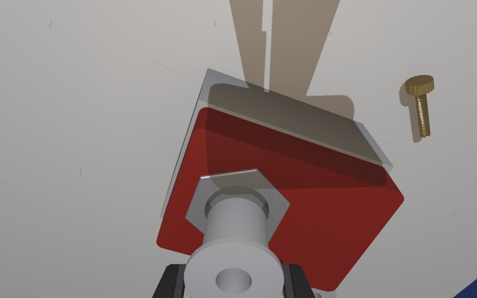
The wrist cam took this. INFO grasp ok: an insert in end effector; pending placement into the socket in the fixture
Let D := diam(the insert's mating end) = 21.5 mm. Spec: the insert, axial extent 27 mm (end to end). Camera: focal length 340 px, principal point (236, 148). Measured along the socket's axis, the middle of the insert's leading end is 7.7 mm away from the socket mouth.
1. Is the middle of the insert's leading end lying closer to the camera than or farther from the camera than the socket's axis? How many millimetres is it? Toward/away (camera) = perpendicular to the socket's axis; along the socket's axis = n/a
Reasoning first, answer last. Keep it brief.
Leading end at (236, 222), socket at (236, 212)
Gap along the axis ≈ 7.7 mm
Pushed straight in, it lands at (236, 208)
Its miss has a component of 3.4 px closer to the camera
Scale that way ≈ 2.05 px/mm
Offset = 3.4 / 2.05 = 1.7 mm
So: closer, 1.7 mm

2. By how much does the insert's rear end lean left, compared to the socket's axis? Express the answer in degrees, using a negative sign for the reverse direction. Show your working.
Leading end at (236, 222)
20 mm back along its center line: (234, 264)
If it were straight, that would be at (236, 266)
The difference has a component of 1.5 px left
At about 3.24 px/mm, that's 1.5 / 3.24 = 0.5 mm
Its rear end leans asin(0.5 / 20) = 1° that way, so its leading end points right
So: 1

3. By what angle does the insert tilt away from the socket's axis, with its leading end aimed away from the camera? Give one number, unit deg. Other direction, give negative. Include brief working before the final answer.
Leading end at (236, 222)
20 mm back along its center line: (234, 264)
If it were straight, that would be at (236, 266)
The difference has a component of 2.5 px closer to the camera
At about 2.27 px/mm, that's 2.5 / 2.27 = 1.1 mm
Its rear end leans asin(1.1 / 20) = 3° that way, so its leading end points farther from the camera
So: 3

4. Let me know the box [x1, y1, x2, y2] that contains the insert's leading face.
[206, 197, 266, 245]

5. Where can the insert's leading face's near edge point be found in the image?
(237, 197)

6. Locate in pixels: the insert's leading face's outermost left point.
(206, 221)

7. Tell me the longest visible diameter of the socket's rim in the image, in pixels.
64 px

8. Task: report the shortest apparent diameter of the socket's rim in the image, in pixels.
50 px

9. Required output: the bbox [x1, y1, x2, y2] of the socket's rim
[204, 185, 269, 235]

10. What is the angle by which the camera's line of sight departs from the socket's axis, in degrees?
40°

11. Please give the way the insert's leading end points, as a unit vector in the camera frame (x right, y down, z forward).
[0.03, -0.44, 0.90]

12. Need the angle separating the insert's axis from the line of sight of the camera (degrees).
39°
